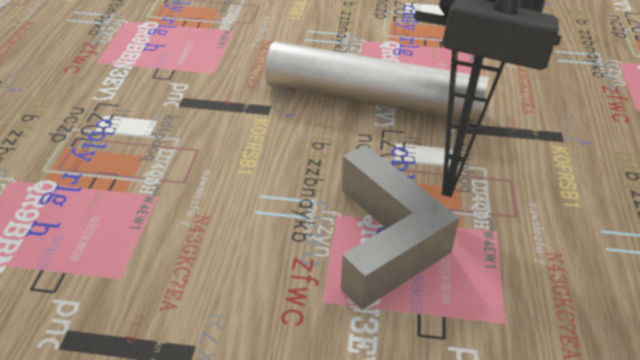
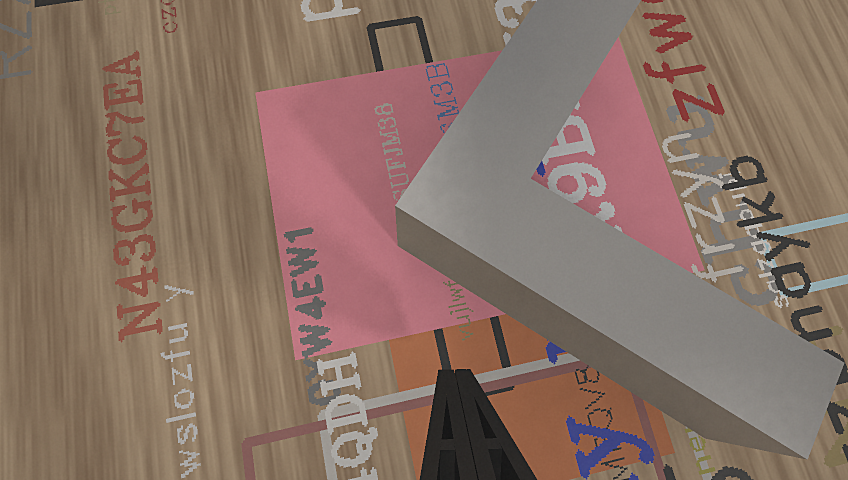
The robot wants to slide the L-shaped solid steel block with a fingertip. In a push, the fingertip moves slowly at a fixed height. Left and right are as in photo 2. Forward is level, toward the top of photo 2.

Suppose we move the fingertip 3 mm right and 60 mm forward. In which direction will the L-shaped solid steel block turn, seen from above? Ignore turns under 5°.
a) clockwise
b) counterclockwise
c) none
a
